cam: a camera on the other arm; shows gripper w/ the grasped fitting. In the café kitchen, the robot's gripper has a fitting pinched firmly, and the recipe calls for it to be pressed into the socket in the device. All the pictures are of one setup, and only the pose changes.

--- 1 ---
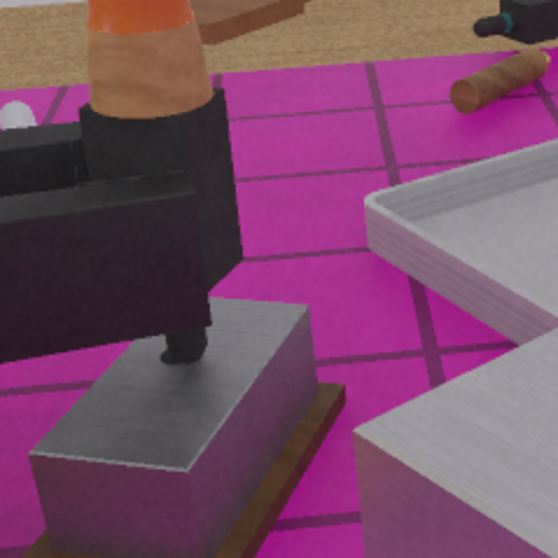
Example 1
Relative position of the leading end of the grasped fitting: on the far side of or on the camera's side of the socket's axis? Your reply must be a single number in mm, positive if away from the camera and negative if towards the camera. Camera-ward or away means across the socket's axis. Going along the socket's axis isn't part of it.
-1.5

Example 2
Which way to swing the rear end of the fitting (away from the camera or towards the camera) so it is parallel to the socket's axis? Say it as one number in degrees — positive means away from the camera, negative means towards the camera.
0
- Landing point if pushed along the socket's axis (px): (189, 357)

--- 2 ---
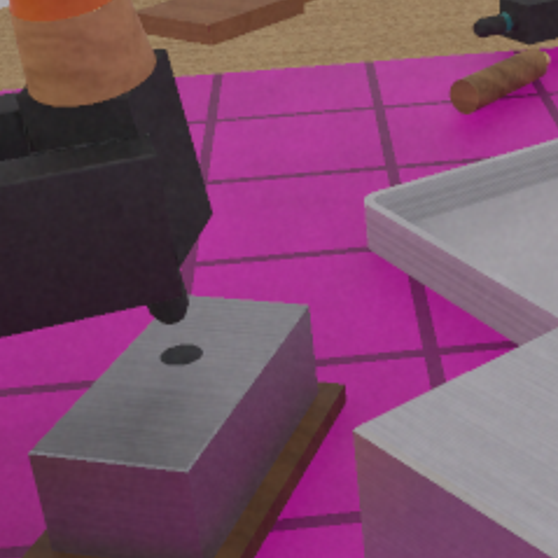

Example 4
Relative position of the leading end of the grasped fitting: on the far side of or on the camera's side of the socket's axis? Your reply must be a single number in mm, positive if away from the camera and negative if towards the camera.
-1.6

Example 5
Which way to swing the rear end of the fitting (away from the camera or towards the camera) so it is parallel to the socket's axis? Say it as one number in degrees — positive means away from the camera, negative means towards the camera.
+10
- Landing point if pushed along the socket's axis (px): (179, 359)

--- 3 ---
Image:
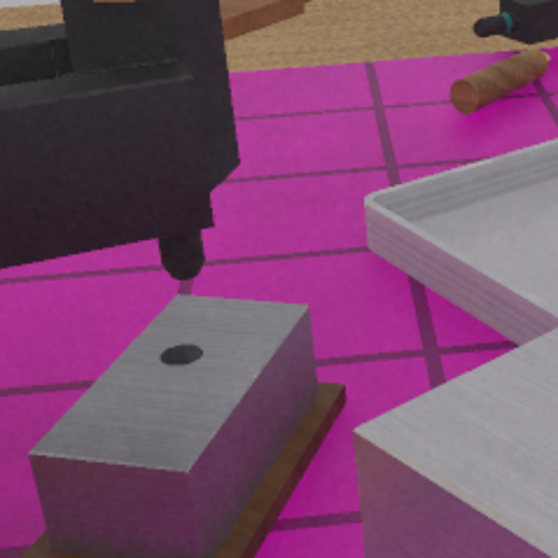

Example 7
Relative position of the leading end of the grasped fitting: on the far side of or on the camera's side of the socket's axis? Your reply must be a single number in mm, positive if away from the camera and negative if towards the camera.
-7.5

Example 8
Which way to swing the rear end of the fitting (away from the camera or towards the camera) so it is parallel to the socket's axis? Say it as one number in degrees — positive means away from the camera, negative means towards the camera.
0
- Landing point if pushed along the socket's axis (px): (201, 372)

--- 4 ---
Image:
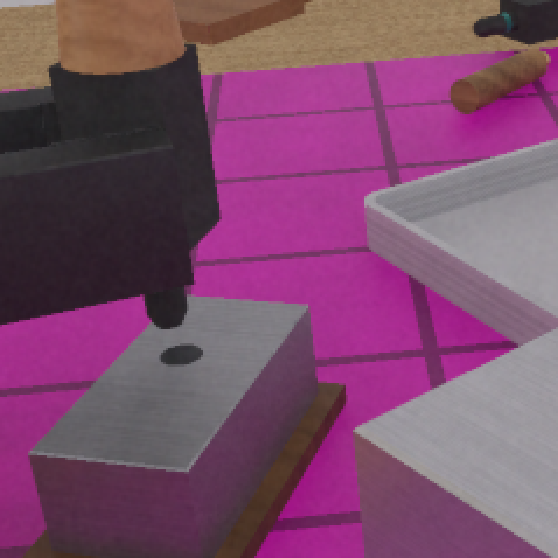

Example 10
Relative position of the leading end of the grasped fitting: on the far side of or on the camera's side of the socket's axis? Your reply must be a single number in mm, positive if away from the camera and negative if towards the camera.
-0.9

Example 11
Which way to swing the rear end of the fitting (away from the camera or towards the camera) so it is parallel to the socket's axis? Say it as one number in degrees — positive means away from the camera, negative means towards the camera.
0
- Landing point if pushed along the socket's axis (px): (175, 358)

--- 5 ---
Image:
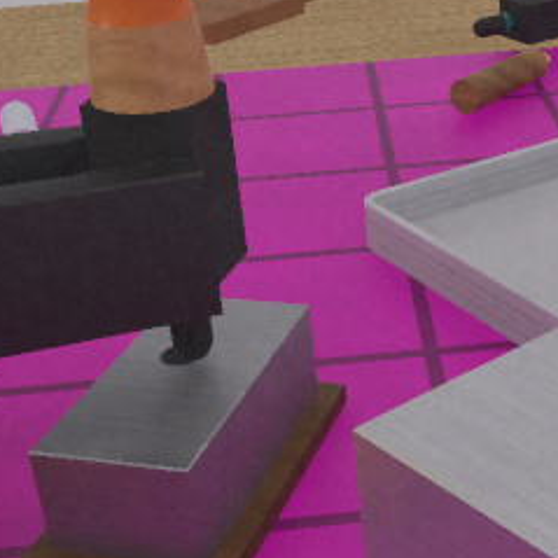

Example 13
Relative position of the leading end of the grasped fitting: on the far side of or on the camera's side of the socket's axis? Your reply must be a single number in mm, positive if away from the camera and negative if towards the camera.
-3.4

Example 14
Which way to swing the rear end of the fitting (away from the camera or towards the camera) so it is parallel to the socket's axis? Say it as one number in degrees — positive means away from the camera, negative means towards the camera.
+1
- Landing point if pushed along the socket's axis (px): (196, 361)

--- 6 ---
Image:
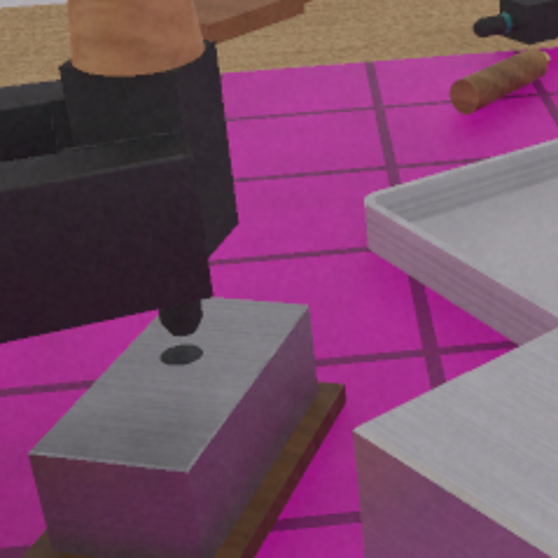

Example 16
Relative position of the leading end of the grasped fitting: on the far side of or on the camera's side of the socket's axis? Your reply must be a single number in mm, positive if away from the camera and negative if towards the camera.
-10.9

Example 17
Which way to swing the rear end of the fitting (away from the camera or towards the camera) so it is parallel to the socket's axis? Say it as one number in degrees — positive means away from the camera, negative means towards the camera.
+3
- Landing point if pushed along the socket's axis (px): (192, 383)

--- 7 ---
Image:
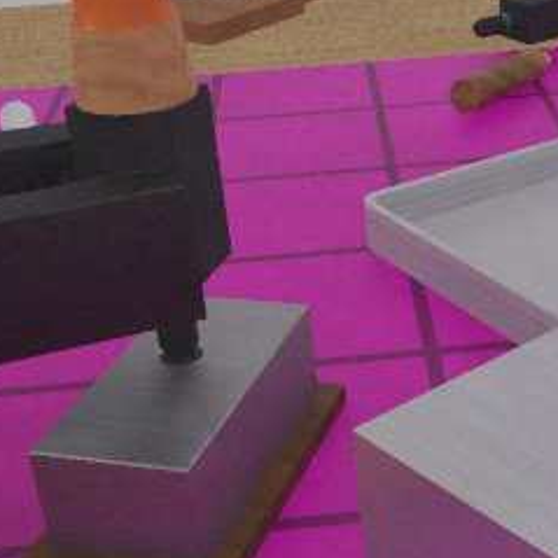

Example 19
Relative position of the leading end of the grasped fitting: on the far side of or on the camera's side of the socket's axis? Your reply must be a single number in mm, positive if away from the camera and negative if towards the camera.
0.0

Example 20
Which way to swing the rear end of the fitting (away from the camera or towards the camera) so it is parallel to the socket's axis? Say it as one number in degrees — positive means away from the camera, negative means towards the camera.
0
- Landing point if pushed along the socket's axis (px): (181, 354)
